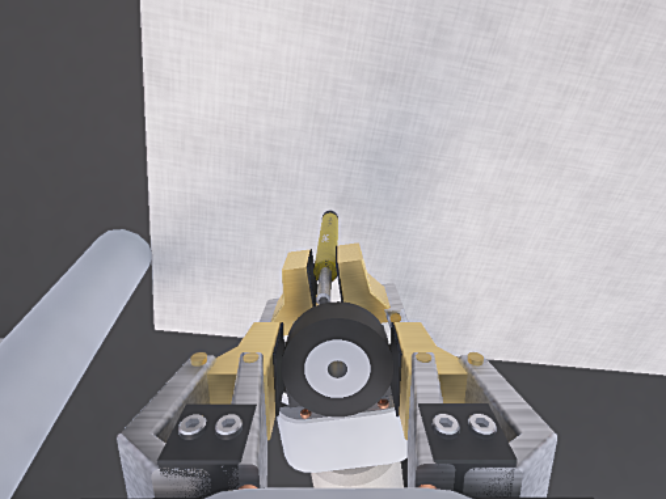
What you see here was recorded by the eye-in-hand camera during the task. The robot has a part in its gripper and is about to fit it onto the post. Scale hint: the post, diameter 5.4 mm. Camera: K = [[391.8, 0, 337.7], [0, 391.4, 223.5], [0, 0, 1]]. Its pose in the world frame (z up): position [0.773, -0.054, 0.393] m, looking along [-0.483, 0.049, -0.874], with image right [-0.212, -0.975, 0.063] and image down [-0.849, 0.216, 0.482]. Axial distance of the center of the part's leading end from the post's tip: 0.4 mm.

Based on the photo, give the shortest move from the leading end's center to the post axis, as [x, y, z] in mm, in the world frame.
[18.5, 0.7, -5.3]

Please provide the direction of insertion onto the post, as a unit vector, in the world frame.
[-0.27, 0.00, -0.96]

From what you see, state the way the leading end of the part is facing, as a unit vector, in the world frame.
[-0.26, 0.00, -0.97]

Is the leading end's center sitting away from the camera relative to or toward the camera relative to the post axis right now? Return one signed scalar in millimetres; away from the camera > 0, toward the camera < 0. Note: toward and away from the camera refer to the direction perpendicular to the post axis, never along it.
+18.4

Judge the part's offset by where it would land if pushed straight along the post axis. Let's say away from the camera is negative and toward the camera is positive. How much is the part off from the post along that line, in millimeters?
-18.4 mm

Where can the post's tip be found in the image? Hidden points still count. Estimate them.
[323, 300]

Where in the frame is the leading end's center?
[337, 347]

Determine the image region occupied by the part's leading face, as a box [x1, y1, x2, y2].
[286, 300, 388, 392]

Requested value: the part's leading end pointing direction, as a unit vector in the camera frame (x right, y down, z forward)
[-0.01, -0.24, 0.97]

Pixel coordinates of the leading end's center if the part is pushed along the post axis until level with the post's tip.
[337, 347]

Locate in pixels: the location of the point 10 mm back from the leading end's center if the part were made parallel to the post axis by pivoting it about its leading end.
[337, 363]
